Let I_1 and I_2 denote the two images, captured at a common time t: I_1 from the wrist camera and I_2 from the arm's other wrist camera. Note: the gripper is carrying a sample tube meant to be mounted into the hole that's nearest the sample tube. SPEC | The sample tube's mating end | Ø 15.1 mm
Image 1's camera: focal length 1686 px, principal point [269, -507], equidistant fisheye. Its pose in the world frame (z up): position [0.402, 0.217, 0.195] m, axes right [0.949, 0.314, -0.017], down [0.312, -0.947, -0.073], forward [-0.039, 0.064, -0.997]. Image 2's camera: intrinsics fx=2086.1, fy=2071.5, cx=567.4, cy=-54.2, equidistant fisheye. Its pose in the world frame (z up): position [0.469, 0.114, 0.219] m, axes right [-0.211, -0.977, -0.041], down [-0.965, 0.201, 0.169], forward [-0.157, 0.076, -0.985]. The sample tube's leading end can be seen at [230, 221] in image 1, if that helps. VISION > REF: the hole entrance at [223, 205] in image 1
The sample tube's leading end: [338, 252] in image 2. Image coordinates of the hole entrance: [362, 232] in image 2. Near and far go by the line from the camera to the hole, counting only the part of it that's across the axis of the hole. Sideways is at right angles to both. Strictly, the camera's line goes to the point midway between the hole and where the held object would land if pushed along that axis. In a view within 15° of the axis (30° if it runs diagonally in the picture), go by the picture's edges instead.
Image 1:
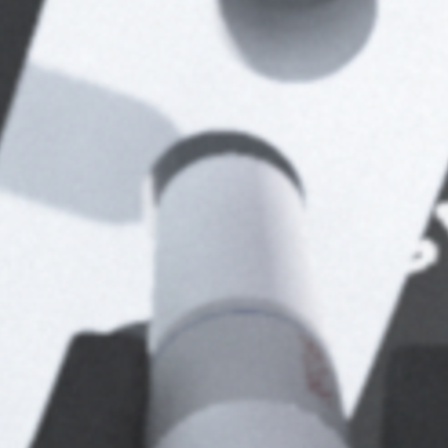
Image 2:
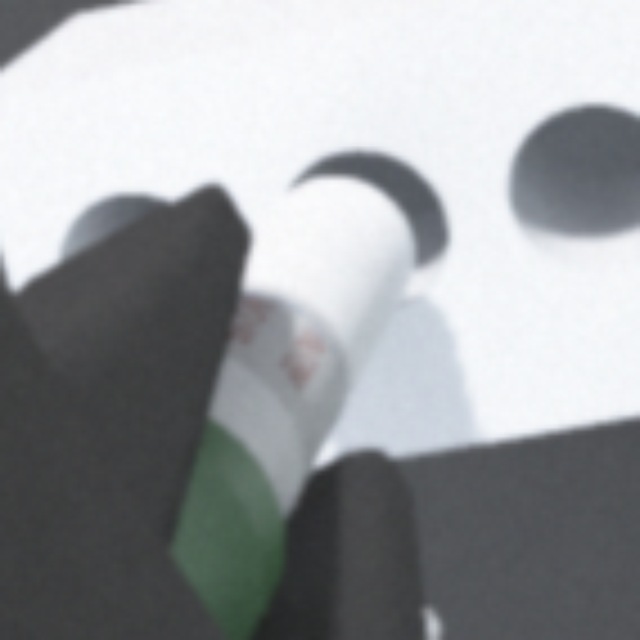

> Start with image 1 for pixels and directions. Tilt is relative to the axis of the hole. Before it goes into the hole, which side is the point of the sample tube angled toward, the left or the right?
It's angled toward the left.

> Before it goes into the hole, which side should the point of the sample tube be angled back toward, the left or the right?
It should be angled back toward the right.

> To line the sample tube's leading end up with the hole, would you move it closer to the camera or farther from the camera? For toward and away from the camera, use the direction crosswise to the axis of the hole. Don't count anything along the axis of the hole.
Farther

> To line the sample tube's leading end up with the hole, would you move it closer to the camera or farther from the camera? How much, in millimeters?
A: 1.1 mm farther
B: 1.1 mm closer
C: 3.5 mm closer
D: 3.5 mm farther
A
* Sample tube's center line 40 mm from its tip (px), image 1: [243, 394]
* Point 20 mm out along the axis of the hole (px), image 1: [214, 275]
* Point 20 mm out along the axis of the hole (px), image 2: [332, 299]
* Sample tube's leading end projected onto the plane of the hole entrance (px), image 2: [349, 229]
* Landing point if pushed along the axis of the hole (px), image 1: [232, 197]
